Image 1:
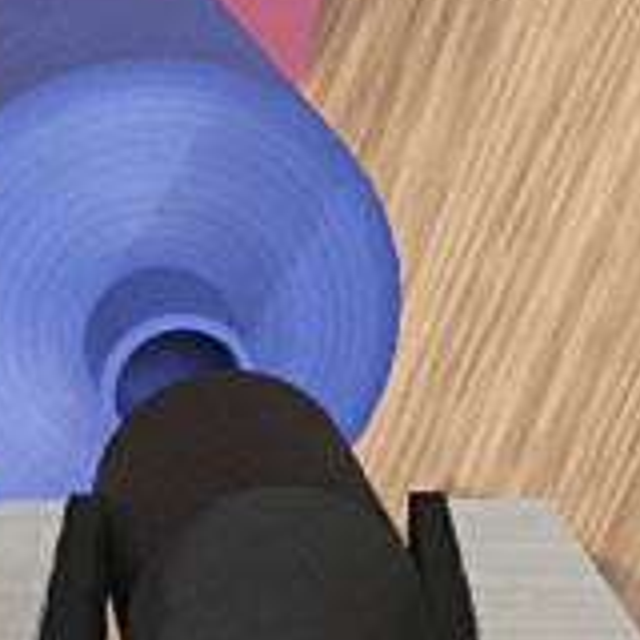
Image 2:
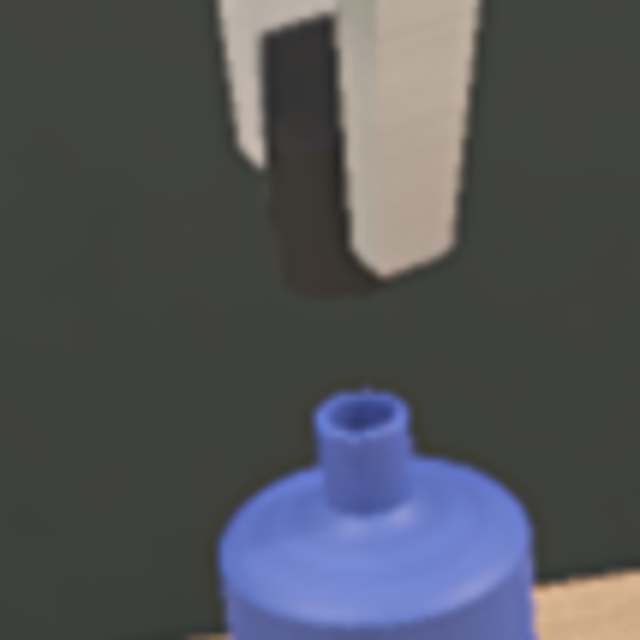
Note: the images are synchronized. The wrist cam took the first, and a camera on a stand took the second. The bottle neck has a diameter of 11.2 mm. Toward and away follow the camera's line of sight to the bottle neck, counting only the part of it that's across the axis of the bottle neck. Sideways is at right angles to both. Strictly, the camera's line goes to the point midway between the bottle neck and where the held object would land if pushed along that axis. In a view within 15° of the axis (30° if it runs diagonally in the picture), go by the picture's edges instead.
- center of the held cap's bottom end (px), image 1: (224, 497)
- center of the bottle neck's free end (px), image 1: (180, 393)
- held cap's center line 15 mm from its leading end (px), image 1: (265, 601)
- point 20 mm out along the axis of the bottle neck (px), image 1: (223, 503)
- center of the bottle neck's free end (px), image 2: (361, 414)
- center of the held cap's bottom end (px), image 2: (342, 269)
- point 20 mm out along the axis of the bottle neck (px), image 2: (346, 271)
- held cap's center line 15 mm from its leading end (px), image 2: (330, 158)
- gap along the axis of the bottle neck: 20.4 mm
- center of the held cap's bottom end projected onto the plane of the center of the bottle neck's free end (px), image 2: (357, 415)
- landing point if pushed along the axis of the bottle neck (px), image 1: (180, 385)
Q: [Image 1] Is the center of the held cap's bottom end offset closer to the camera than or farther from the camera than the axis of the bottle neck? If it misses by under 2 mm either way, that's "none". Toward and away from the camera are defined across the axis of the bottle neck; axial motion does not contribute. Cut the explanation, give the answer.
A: none
